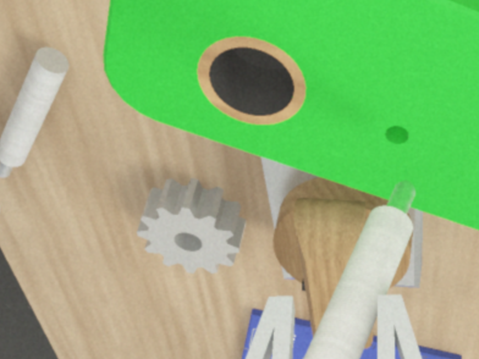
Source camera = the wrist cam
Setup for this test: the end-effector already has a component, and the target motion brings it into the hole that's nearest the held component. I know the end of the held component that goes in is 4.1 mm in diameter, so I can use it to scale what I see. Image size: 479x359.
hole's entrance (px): (397, 135)
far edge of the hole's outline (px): (396, 143)
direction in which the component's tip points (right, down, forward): [0.30, -0.77, 0.56]
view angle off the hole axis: 43°
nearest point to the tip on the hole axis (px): (391, 173)
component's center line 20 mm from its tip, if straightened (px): (397, 266)
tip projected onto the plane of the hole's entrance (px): (411, 147)
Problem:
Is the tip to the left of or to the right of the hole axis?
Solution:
right
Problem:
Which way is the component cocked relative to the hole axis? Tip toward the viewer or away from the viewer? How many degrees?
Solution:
1° away
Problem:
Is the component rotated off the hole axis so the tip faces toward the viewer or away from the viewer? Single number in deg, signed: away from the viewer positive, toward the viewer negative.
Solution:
+1
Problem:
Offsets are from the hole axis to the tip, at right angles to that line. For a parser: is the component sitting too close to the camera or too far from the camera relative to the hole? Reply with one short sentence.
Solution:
It is too far from the camera.
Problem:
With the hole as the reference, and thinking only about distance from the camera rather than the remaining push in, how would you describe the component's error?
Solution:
Further from the camera than the target
